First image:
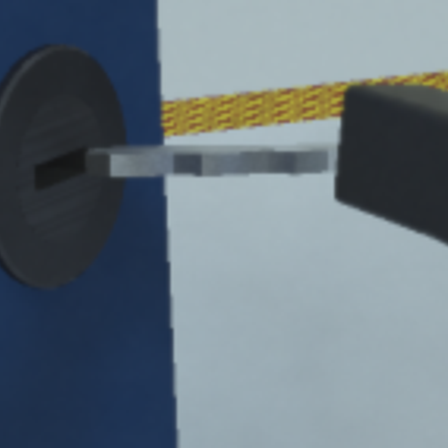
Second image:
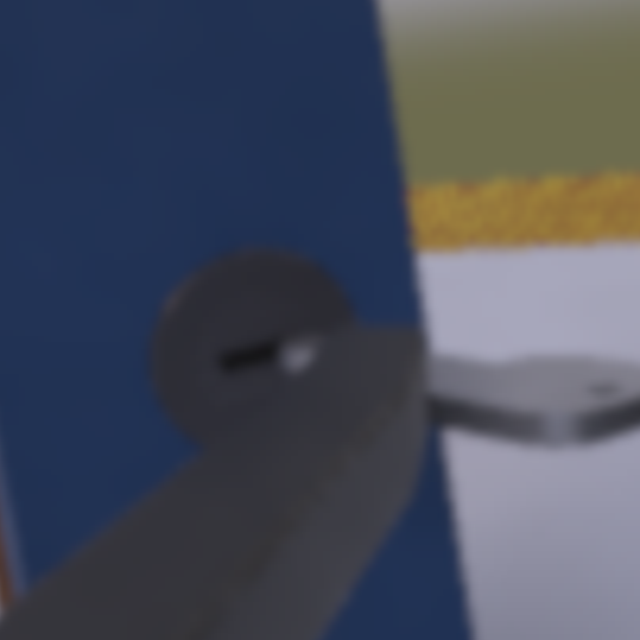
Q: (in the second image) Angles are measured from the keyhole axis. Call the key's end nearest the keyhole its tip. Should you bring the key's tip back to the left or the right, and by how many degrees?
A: The right, 24°
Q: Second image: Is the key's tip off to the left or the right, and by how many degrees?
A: The left, 24°
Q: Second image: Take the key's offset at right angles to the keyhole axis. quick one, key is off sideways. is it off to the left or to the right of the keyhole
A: to the right
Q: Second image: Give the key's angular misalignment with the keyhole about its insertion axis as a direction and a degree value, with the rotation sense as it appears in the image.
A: clockwise 8 deg
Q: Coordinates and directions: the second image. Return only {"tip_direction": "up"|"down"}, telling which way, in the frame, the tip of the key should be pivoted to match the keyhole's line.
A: {"tip_direction": "up"}
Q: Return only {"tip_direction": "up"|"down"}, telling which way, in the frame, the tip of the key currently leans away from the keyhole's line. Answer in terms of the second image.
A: {"tip_direction": "down"}
